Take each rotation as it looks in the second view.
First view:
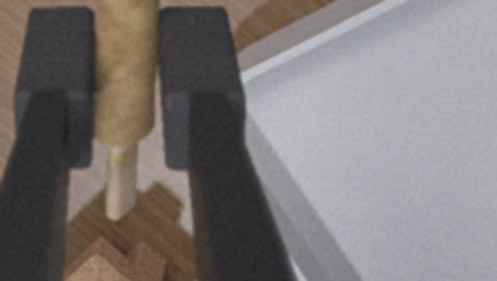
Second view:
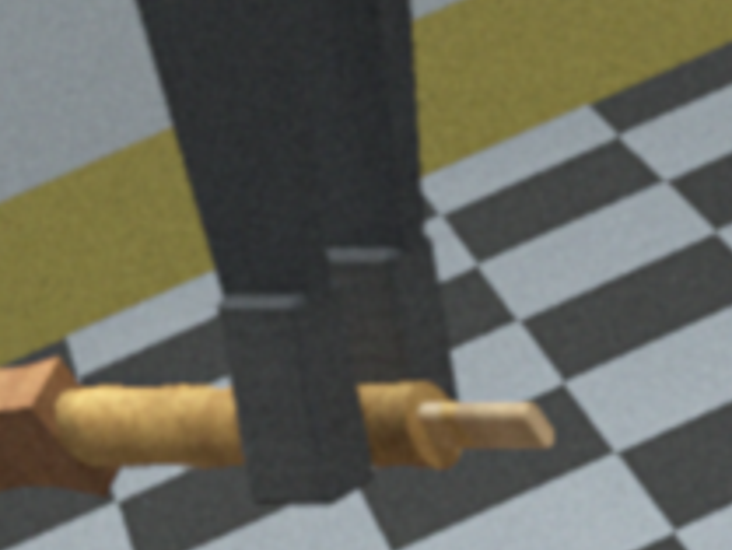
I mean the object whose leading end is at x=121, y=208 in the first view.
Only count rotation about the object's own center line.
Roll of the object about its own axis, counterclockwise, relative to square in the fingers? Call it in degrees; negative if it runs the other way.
32
